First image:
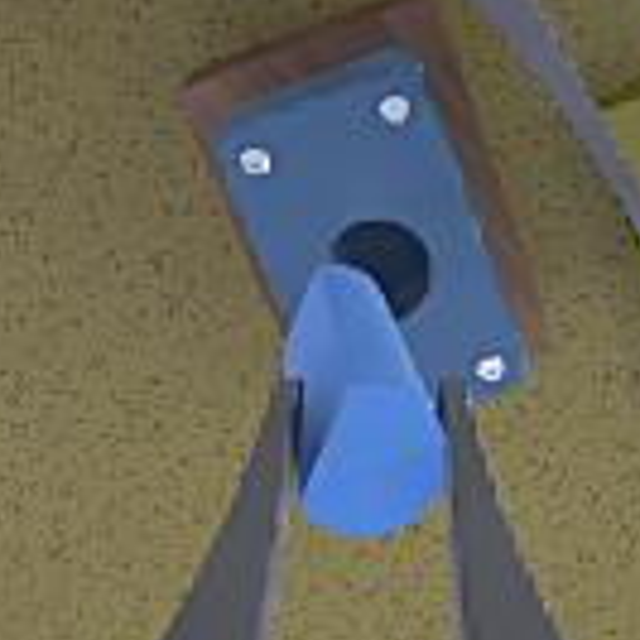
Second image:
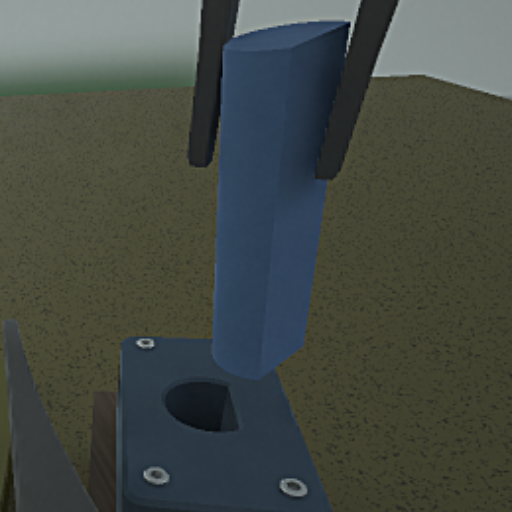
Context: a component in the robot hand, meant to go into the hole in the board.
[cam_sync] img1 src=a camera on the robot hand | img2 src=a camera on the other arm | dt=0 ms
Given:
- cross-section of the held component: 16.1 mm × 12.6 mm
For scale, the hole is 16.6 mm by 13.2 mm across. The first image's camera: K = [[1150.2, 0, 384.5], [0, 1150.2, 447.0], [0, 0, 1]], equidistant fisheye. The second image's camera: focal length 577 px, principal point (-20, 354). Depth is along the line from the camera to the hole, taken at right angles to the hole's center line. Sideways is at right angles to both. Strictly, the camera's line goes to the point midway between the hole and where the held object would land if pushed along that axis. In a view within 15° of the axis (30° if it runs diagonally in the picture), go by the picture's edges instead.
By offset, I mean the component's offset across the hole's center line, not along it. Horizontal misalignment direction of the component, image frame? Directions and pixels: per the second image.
right
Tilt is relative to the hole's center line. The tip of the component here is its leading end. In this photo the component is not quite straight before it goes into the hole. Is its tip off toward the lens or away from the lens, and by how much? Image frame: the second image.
Away from the lens, 5.4°
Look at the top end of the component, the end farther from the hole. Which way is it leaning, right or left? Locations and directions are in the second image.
Left
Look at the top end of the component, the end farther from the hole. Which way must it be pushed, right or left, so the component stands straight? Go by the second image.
Right
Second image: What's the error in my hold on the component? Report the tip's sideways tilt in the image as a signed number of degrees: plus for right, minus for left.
5.4°
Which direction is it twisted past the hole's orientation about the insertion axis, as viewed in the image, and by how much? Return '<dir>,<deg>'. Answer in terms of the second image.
clockwise,44.3
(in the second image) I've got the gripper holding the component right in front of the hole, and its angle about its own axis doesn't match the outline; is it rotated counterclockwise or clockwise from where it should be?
It's rotated 44.3° clockwise from where it should be.
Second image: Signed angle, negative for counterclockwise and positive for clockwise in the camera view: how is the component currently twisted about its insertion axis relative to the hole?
44.3°
